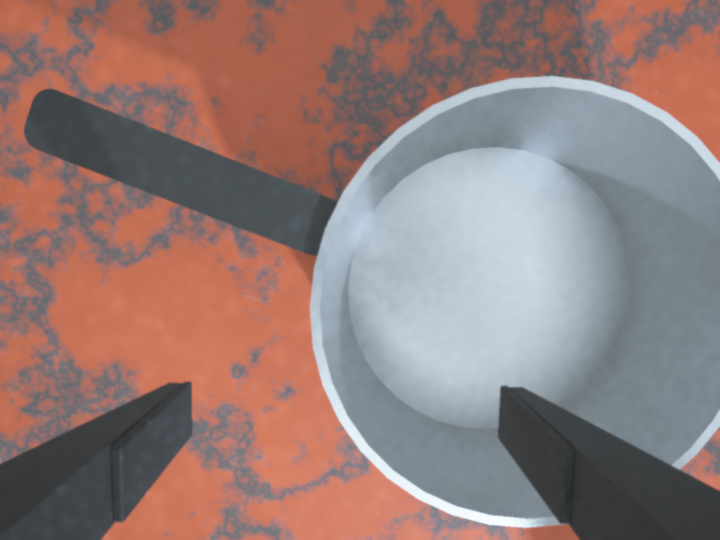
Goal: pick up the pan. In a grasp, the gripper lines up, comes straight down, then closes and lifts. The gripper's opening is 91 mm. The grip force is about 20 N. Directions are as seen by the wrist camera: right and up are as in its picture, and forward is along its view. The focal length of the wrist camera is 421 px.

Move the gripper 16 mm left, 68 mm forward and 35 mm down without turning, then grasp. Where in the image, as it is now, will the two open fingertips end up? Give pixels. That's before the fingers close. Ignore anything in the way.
[217, 435] and [416, 437]

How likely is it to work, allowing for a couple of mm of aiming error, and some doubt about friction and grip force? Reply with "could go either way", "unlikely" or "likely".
unlikely
